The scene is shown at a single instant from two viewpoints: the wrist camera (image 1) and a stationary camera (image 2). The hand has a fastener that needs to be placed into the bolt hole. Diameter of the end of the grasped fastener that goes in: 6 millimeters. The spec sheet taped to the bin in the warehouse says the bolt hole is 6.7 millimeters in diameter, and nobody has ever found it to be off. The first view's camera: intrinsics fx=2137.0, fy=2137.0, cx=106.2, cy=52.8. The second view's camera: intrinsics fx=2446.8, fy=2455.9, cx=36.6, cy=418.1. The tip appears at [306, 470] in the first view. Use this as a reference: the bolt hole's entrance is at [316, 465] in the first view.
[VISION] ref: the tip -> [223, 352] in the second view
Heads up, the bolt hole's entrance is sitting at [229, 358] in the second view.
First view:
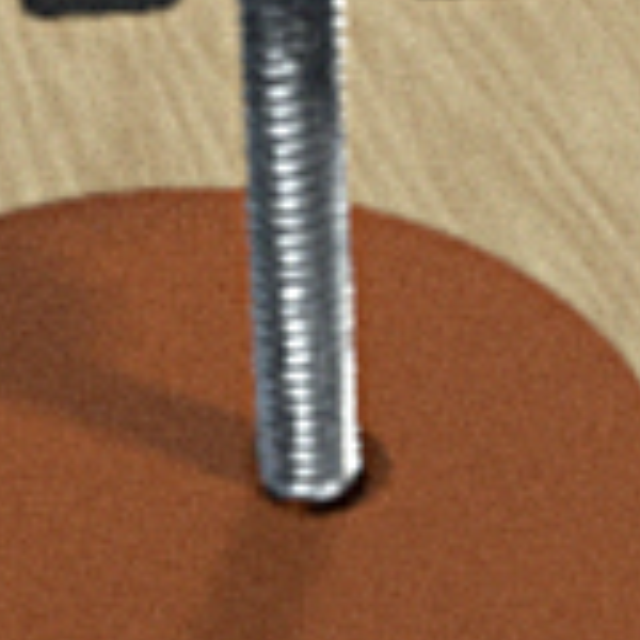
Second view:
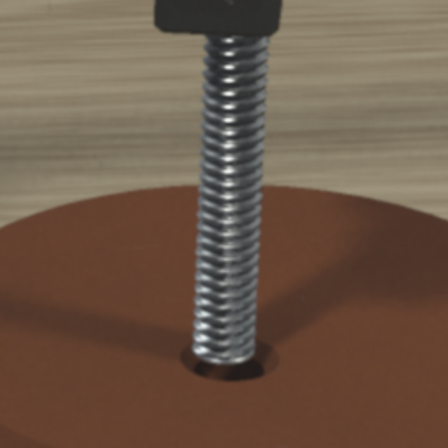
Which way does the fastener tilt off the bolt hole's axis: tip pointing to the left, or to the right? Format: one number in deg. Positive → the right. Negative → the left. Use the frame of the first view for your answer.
1
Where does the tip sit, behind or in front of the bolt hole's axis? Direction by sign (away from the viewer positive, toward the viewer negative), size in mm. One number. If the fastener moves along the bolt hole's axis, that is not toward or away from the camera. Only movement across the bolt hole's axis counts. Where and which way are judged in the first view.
-0.7
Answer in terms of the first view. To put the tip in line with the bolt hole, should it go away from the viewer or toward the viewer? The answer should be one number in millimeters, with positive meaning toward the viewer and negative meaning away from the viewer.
-0.7
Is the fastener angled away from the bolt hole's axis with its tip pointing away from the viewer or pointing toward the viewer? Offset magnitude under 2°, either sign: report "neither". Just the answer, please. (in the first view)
neither
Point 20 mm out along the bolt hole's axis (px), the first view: [311, 200]
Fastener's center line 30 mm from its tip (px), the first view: [290, 52]
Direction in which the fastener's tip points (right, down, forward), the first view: [0.07, 0.87, 0.49]
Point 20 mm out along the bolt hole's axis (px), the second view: [235, 160]
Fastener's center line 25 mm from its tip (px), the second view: [233, 102]
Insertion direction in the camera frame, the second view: [0.01, 0.88, 0.48]
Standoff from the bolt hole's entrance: 0.2 mm
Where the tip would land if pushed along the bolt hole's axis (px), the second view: [223, 354]
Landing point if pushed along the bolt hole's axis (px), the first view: [306, 472]
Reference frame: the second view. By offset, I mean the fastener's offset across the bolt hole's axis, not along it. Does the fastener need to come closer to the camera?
Yes.
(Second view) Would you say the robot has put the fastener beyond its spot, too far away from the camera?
Yes
